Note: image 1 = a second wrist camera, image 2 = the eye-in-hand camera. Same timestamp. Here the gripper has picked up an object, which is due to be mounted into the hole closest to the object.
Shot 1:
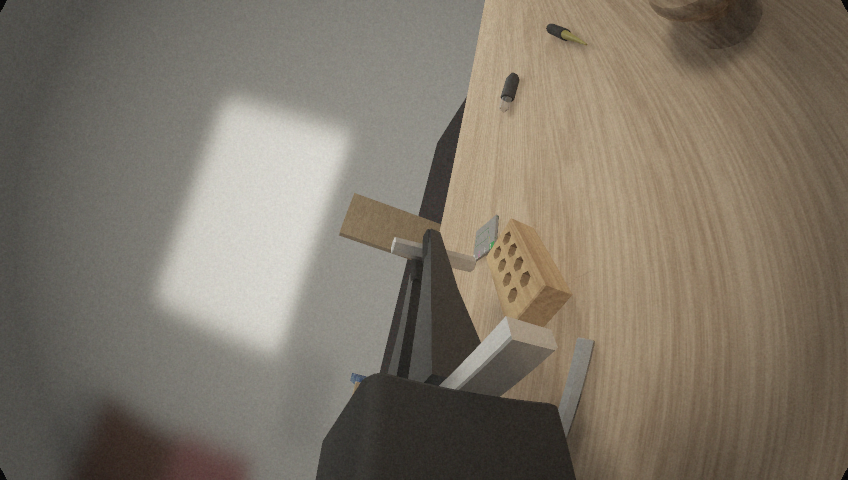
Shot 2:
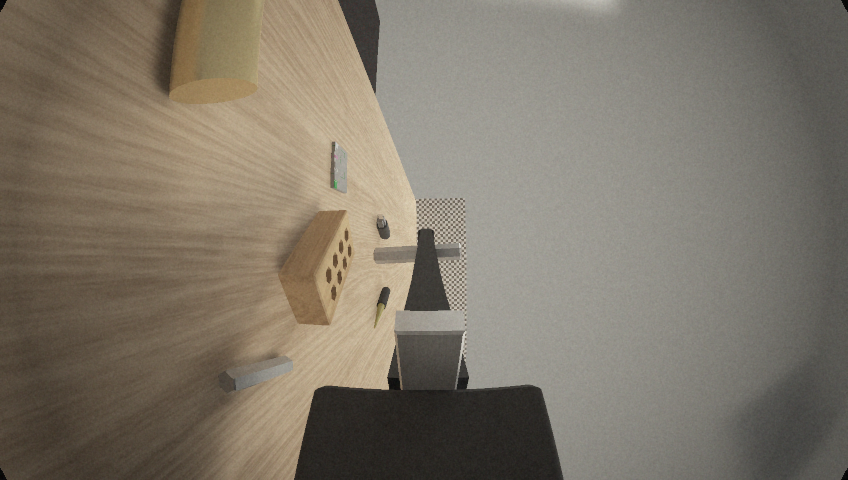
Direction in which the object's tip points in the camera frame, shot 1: [0.94, 0.24, 0.22]
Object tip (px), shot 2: (375,256)
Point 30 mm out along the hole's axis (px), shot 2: (389,259)
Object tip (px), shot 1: (473,264)
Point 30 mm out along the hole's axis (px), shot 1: (460,263)
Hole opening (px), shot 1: (507,279)
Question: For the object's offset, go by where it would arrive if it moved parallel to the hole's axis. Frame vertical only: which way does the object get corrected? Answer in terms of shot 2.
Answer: Toward the bottom
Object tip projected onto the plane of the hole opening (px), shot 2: (336,256)
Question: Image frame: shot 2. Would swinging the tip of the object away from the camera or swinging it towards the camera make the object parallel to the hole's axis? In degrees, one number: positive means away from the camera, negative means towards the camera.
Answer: -5
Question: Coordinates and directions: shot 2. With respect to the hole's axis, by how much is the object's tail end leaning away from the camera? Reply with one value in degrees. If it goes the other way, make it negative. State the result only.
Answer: -5
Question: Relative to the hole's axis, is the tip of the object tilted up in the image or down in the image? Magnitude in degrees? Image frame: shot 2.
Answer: Down, 2°
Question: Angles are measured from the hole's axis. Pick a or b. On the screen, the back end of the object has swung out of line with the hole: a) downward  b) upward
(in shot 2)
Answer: b
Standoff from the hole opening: 22 mm
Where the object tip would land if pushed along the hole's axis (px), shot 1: (505,275)
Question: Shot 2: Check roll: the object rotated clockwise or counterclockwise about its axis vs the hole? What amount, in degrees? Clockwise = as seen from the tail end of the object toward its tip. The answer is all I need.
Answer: 0°
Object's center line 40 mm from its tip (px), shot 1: (403,247)
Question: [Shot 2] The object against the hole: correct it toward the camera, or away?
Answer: toward the camera
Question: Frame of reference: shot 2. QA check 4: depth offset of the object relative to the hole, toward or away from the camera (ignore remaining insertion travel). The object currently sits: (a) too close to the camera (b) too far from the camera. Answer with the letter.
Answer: b
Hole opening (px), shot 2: (335,260)
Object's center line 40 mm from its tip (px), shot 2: (449,252)
